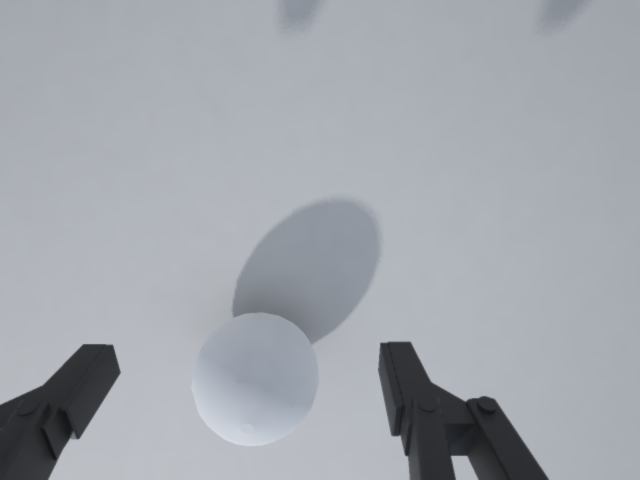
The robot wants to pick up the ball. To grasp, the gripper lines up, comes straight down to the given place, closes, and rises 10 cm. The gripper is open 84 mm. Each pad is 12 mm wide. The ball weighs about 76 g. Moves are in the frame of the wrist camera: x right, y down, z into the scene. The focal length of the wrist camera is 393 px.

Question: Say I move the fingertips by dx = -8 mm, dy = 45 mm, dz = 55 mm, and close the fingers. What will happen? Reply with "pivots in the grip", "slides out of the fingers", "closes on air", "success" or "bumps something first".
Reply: slides out of the fingers

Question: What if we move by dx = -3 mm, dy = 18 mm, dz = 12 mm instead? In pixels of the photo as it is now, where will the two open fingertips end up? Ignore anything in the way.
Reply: [127, 398] and [365, 396]

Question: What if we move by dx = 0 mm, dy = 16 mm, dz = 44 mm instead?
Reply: [170, 365] and [363, 363]

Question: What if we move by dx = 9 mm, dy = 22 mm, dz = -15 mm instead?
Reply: [123, 452] and [419, 449]

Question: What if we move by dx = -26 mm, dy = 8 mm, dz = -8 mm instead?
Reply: [18, 393] and [298, 390]

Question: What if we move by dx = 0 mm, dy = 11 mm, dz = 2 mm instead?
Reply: [121, 389] and [378, 387]

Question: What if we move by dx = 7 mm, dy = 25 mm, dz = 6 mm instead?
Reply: [147, 426] and [396, 424]
